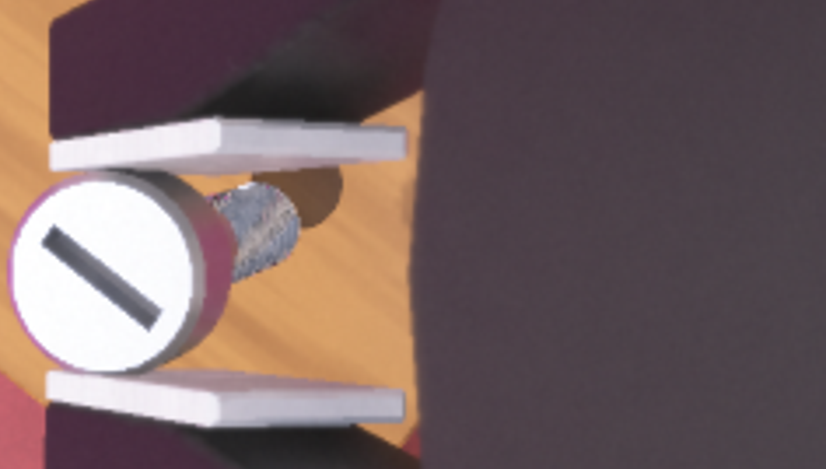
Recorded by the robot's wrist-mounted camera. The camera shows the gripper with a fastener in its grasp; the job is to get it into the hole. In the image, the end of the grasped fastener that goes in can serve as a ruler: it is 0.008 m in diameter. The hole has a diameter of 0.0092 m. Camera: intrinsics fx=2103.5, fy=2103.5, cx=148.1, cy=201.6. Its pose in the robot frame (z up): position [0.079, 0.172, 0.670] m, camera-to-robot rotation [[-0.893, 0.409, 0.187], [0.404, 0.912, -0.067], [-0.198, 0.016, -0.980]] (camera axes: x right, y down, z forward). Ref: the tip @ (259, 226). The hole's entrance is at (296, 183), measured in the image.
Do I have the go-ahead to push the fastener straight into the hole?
Not yet. Tilt the fastener's rear end 7° to the right and 3° toward the top of the picture, pivoting on its tip. Shift the fastener 1.1 mm to the right and 3.7 mm toward the top of the picture. Then guide it straight in.
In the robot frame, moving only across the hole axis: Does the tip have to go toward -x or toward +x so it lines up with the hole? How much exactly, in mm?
-x, 2.6 mm
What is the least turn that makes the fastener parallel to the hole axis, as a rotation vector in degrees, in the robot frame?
[0, -8, 0]
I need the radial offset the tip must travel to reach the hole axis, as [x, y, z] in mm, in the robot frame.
[-2.6, -2.9, 0.0]
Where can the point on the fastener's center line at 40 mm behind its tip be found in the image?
(114, 272)
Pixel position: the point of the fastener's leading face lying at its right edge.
(300, 226)
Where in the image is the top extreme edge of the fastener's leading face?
(259, 184)
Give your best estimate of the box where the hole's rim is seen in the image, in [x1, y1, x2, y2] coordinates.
[250, 137, 342, 230]
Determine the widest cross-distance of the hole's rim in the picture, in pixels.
93 px
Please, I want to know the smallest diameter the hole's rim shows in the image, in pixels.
91 px
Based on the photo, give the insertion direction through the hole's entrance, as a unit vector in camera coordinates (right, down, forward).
[0.20, -0.02, 0.98]
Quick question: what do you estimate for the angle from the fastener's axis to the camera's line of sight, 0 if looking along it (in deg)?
16°
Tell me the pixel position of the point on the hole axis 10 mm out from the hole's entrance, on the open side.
(282, 184)
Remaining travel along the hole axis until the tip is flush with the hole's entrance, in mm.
Can't tell exactly from nearly end-on: roughly 11 to 33 mm. A look from the side would settle it.
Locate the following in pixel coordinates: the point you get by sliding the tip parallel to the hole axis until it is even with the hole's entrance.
(284, 221)
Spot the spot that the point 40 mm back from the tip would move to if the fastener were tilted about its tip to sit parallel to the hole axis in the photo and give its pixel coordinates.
(178, 241)
